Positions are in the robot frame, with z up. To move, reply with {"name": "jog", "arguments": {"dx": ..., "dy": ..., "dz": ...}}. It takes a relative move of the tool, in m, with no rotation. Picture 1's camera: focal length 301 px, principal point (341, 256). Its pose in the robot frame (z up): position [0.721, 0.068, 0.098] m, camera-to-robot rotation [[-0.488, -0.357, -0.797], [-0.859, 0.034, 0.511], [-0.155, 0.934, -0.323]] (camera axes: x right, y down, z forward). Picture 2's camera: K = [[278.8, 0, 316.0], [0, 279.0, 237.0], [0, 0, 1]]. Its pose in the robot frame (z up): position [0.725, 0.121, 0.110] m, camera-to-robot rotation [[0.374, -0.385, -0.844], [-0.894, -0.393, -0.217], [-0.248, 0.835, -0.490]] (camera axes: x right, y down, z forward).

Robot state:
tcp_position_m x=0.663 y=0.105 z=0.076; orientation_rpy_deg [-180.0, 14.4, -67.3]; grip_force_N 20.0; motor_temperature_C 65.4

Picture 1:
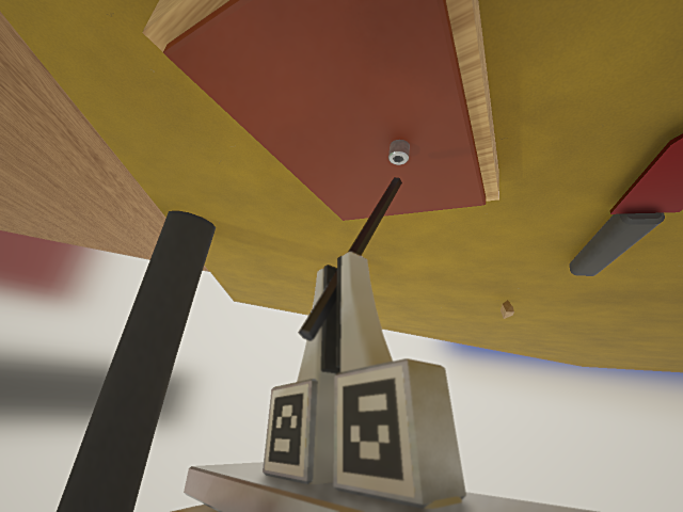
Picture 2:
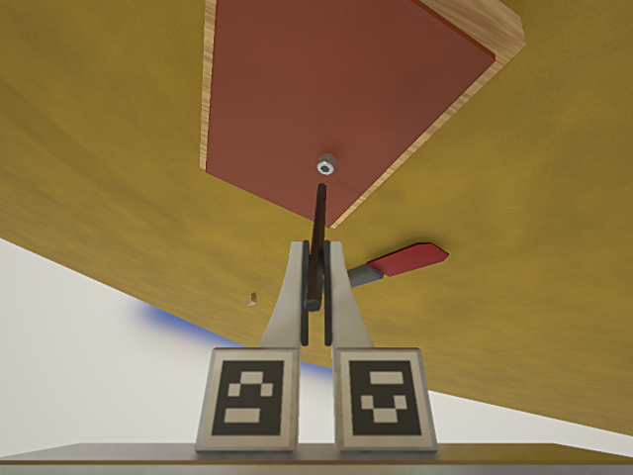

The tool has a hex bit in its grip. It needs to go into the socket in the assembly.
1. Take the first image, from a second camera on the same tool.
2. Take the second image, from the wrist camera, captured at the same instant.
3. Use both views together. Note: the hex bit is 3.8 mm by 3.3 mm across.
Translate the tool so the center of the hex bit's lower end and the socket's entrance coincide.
{"name": "jog", "arguments": {"dx": -0.001, "dy": 0.001, "dz": -0.010}}
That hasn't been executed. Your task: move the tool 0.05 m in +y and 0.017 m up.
{"name": "jog", "arguments": {"dx": 0.000, "dy": 0.050, "dz": 0.017}}
